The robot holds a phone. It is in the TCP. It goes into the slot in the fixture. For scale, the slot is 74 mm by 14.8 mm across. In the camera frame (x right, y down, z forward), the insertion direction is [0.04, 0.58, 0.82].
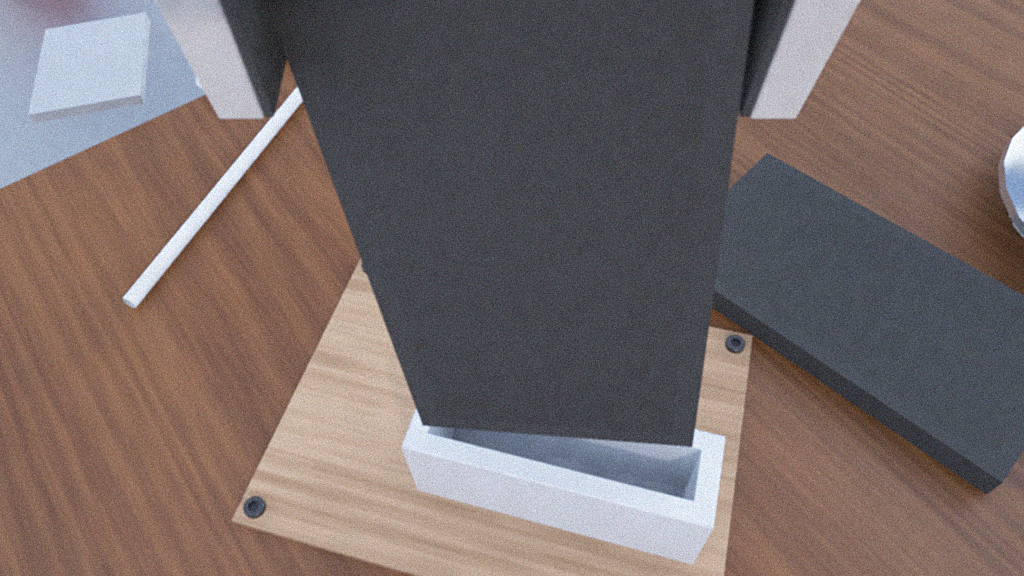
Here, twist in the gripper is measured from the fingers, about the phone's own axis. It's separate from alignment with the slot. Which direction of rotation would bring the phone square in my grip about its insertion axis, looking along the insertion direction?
Counterclockwise

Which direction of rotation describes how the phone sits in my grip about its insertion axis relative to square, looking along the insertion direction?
Clockwise

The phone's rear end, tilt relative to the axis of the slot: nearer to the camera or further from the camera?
Further

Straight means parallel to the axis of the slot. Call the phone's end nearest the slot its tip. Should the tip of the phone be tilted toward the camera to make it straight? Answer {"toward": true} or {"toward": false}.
{"toward": false}

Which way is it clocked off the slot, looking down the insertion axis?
Counterclockwise

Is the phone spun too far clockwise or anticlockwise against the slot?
anticlockwise

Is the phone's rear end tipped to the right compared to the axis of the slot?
No

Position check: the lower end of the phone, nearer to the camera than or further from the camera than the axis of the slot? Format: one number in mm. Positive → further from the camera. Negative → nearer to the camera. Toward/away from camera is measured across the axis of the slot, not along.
-0.3

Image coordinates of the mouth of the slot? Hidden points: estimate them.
(562, 441)

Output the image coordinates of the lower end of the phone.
(555, 419)

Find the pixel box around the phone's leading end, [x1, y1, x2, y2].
[422, 393, 692, 447]

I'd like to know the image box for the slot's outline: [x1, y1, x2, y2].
[426, 387, 702, 501]

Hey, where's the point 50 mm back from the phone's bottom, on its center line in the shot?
(540, 292)

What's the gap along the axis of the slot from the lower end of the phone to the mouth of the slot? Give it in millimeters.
14.7 mm

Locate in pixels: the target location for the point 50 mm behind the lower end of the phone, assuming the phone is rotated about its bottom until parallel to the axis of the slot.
(558, 314)

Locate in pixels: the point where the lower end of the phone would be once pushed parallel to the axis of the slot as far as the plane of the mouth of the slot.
(554, 442)

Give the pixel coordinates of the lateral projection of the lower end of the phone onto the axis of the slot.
(563, 418)
